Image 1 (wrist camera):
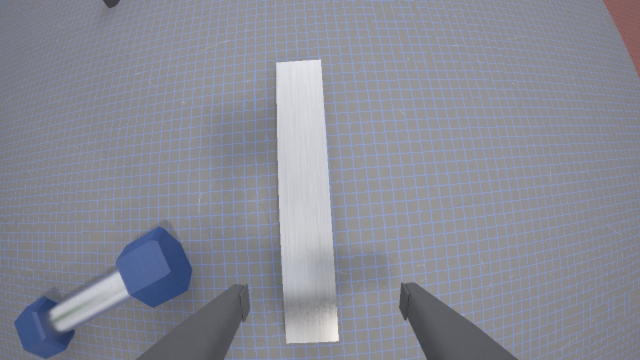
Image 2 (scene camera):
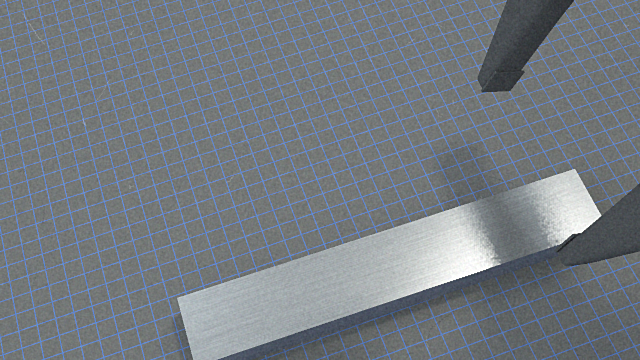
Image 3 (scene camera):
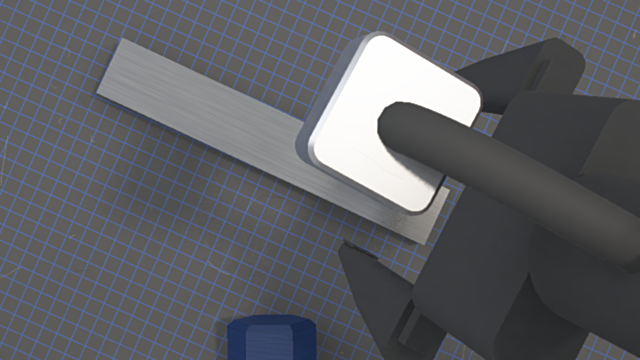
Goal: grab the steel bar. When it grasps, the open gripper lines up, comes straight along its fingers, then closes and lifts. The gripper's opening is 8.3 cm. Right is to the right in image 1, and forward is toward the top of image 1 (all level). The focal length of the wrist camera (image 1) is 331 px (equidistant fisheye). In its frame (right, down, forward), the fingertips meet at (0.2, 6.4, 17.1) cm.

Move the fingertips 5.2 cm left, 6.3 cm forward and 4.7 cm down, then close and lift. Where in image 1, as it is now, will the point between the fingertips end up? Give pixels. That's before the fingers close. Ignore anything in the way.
(251, 197)

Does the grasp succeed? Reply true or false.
false

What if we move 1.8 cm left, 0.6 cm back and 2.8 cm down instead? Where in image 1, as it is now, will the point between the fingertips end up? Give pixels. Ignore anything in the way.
(295, 301)

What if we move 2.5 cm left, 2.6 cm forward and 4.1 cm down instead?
(287, 250)

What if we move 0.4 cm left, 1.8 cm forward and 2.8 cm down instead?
(318, 263)
